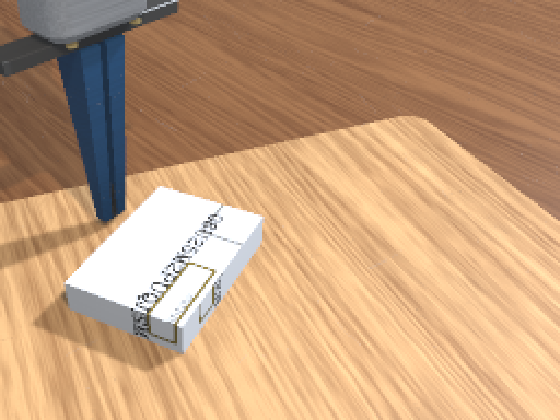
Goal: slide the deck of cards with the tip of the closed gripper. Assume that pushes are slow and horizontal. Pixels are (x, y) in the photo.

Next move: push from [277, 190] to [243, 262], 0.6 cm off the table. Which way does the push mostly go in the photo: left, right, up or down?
down

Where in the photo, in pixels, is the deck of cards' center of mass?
[170, 261]

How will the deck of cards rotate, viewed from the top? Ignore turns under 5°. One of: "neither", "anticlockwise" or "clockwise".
clockwise
